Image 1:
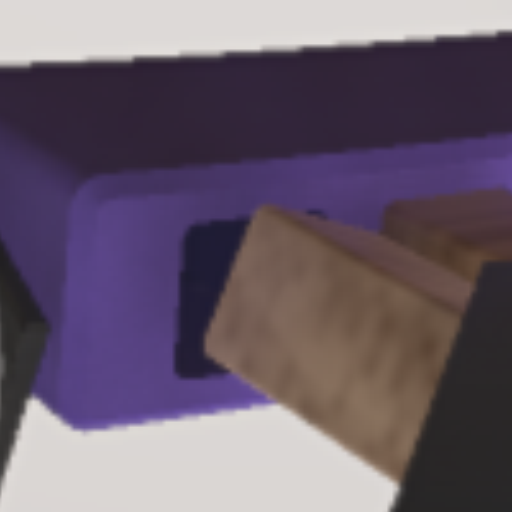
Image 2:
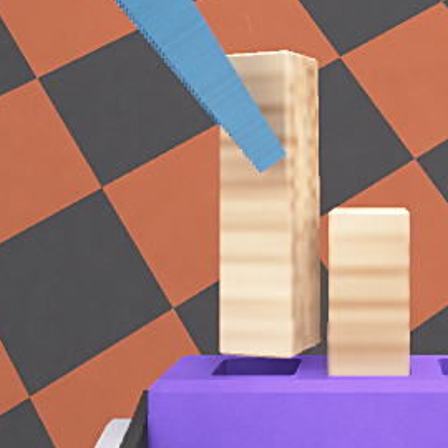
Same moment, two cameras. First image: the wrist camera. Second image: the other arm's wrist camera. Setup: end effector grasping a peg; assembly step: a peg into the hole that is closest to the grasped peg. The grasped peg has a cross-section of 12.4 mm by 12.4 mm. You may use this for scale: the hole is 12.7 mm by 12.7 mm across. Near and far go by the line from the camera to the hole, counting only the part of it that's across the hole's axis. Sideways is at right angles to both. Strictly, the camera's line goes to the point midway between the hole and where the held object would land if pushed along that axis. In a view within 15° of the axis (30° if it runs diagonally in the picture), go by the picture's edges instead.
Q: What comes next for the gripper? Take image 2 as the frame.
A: Twist the peg 19.2° counterclockwise, as seen from its rear end. Shift the peg 2.1 mm left and 0.6 mm toward the camera. Then guide it straight in.
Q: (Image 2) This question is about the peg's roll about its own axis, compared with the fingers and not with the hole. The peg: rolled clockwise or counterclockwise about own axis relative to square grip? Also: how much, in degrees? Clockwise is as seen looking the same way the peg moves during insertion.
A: clockwise, 28.3°
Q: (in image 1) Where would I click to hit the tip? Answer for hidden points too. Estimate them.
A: (293, 292)
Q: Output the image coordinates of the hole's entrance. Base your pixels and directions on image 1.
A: (252, 295)
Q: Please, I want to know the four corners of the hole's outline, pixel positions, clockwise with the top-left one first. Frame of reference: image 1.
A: (183, 224), (330, 208), (317, 361), (172, 382)
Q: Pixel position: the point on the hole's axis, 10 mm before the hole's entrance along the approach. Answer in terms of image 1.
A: (324, 339)
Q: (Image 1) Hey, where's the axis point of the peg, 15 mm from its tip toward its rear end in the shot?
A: (405, 360)
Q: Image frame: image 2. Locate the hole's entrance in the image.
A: (257, 366)
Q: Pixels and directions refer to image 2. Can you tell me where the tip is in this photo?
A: (271, 349)
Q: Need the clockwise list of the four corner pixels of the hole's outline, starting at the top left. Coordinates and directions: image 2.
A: (224, 358), (302, 358), (294, 375), (209, 375)
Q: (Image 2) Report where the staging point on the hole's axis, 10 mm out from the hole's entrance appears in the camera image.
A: (258, 301)
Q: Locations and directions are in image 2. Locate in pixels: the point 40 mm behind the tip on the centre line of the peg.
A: (270, 96)
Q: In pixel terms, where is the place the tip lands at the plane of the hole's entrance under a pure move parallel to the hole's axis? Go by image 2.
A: (271, 365)
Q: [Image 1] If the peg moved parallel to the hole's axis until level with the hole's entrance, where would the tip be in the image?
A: (275, 282)
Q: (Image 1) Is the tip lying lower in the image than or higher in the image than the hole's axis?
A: higher
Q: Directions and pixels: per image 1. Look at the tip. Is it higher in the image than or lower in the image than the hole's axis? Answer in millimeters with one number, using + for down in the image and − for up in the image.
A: -1.8
